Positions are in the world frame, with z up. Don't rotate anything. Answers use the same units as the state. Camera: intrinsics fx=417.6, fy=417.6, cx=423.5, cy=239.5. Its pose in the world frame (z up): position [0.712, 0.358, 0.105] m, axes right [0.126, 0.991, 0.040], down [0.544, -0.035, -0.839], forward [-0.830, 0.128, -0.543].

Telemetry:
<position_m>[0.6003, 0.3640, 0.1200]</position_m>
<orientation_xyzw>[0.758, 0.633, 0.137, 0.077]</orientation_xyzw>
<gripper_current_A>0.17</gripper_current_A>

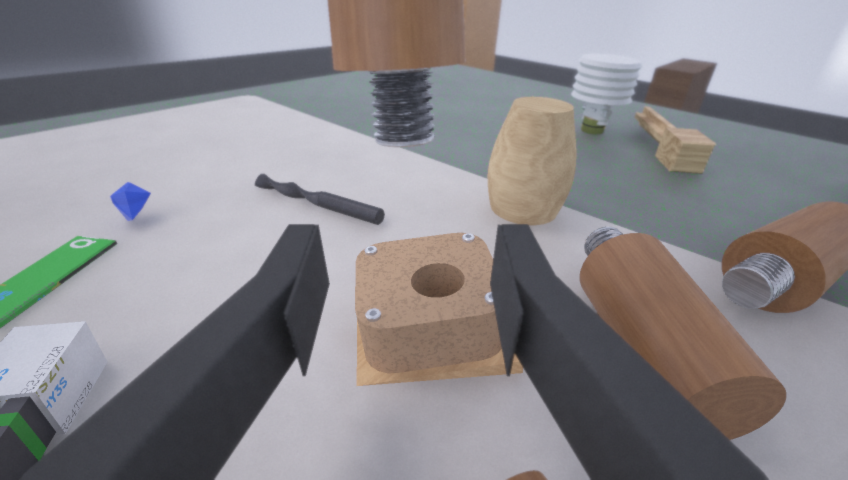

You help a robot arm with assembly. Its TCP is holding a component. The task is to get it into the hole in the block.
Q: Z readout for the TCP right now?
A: 0.1200 m
